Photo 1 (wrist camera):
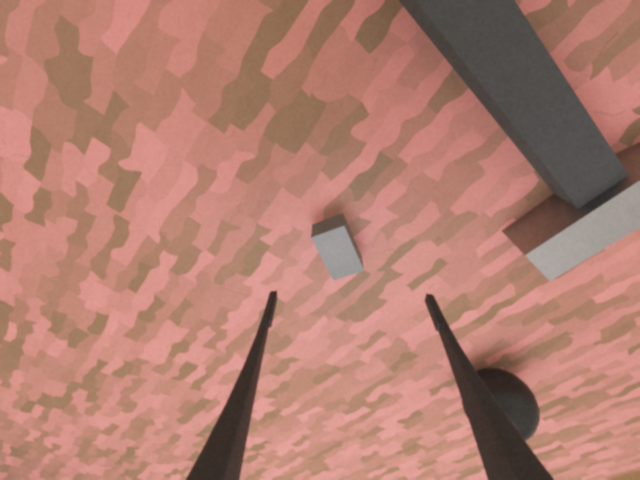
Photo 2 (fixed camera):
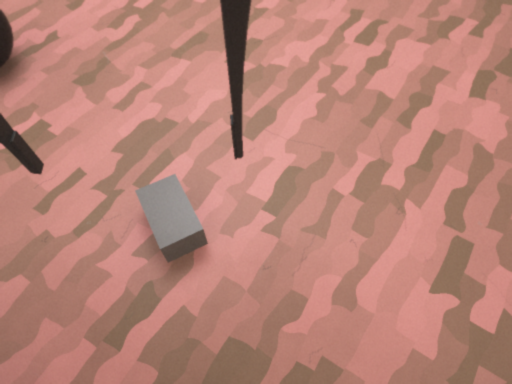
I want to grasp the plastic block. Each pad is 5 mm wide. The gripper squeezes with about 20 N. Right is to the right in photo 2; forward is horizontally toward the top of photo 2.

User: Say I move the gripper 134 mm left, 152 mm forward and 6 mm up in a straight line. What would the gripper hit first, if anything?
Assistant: The ball
